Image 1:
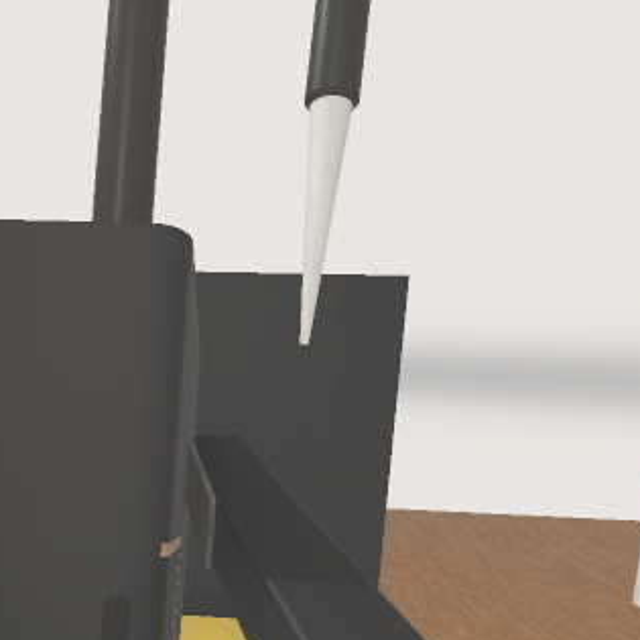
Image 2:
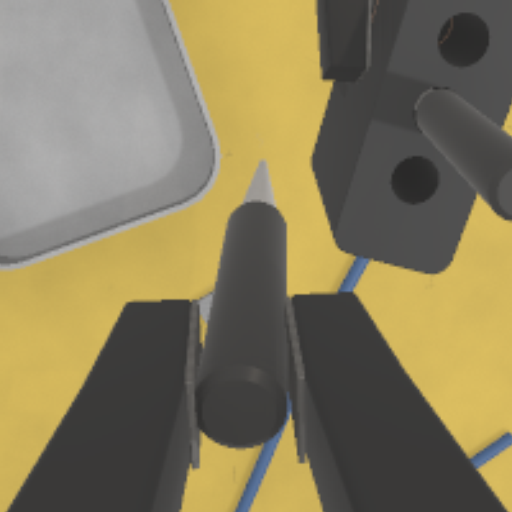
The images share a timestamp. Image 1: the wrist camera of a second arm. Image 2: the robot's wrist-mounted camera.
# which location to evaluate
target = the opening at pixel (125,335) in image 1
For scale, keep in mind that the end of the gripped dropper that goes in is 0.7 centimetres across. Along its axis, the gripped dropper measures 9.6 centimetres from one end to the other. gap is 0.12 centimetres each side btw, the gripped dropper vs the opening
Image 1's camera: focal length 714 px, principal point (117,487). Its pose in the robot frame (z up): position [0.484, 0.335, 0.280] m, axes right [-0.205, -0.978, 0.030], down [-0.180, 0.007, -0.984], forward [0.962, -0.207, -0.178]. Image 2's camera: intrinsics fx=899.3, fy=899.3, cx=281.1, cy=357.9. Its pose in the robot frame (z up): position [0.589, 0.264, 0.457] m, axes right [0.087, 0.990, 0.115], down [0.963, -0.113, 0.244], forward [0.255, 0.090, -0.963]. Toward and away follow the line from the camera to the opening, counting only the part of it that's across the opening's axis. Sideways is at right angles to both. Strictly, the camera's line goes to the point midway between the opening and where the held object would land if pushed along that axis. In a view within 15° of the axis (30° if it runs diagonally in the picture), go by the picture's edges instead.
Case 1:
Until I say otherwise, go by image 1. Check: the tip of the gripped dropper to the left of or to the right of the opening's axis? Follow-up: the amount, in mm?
right, 29.4 mm

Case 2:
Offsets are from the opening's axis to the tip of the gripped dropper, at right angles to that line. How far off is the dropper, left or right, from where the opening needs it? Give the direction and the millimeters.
29.4 mm right

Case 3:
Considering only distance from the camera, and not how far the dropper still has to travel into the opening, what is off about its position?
It is too far from the camera

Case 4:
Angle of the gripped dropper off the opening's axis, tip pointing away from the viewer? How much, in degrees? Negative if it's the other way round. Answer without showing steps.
-1.0

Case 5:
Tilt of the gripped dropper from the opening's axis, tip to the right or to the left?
left

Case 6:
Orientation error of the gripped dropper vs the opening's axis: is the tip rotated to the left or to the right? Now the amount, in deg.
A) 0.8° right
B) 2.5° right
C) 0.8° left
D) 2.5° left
D
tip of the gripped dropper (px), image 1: (304,344)
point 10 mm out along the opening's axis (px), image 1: (130,276)
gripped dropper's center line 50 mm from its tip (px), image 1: (337,53)
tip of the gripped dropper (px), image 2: (263,163)
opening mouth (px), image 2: (415,180)
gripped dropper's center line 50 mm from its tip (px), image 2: (254,249)
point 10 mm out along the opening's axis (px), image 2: (424,194)
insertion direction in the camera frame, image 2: [-0.04, -0.43, 0.90]
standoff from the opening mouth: 0.9 mm
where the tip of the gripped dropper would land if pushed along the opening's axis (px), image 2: (262,161)
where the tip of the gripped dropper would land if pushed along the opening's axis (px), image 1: (303,349)

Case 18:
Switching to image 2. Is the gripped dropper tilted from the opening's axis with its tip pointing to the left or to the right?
right

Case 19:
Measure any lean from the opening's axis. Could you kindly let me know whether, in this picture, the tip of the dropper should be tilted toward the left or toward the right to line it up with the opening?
The tip should be tilted toward the left.
